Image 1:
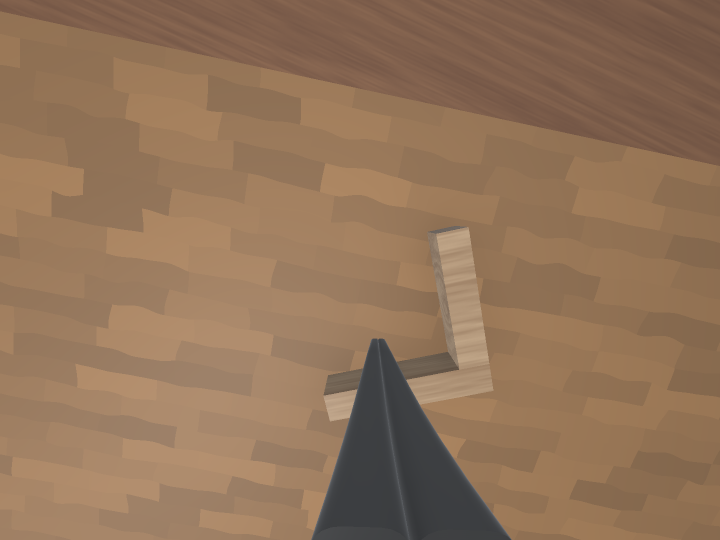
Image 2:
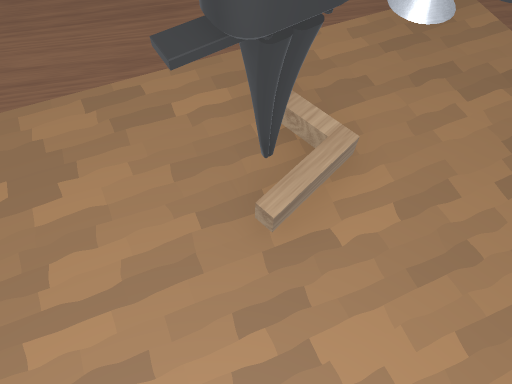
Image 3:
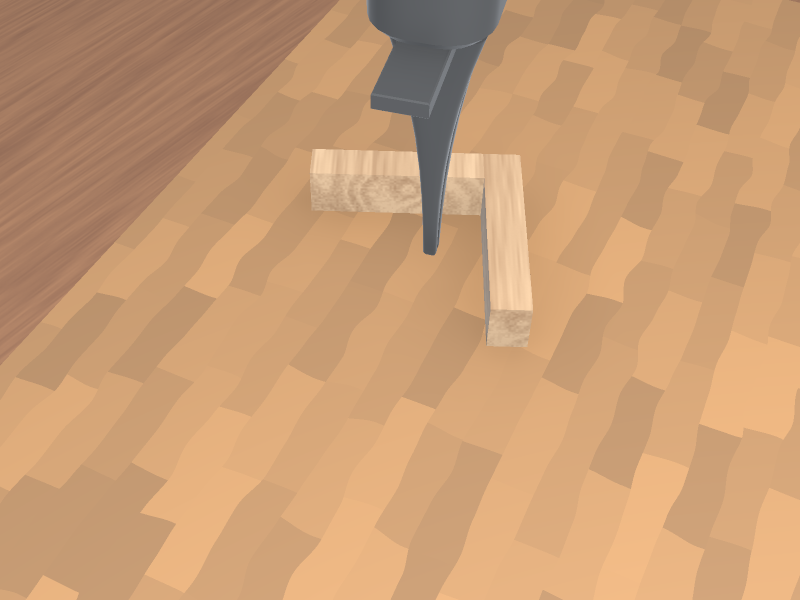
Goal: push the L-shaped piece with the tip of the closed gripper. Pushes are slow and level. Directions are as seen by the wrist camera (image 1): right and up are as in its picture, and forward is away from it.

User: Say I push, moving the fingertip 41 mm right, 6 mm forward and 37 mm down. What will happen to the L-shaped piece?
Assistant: It slides, and turns counterclockwise by about 20° (seen from above).
